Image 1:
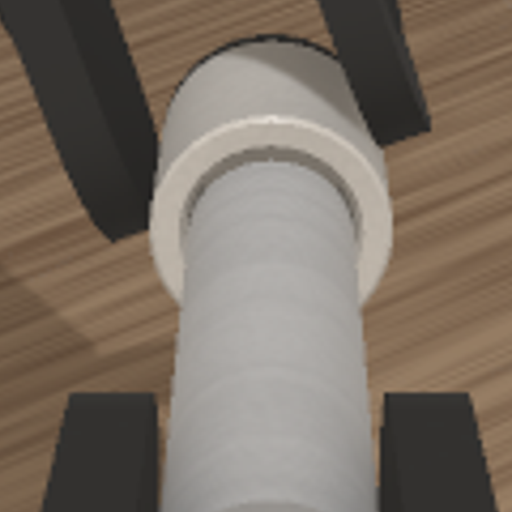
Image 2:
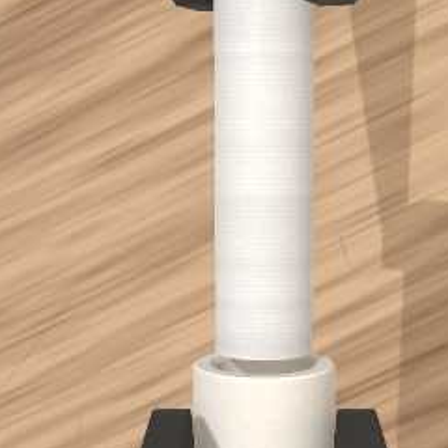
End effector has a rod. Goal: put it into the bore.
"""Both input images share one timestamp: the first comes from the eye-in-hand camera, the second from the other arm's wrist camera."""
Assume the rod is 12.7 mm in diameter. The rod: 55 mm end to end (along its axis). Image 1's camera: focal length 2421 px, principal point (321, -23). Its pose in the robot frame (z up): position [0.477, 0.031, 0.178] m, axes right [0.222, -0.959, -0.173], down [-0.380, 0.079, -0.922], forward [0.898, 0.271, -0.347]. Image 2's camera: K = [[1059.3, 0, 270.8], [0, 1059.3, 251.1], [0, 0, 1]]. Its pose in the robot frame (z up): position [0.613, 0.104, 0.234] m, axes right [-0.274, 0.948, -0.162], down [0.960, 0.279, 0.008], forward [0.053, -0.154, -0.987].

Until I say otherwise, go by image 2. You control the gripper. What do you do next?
It's lined up and straight, so slide it straight in.
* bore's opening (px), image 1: (271, 234)
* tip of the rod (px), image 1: (271, 240)
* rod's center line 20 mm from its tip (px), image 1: (270, 345)
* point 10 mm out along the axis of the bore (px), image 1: (271, 282)
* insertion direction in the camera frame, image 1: [-0.02, -0.25, 0.97]
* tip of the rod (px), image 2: (263, 350)
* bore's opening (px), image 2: (263, 362)
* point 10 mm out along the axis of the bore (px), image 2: (263, 286)
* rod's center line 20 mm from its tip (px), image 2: (263, 198)
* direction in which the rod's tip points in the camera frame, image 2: [0.00, 0.99, 0.11]
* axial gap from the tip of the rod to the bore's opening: 1.6 mm
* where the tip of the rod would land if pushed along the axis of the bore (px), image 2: (263, 362)
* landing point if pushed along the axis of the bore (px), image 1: (271, 232)
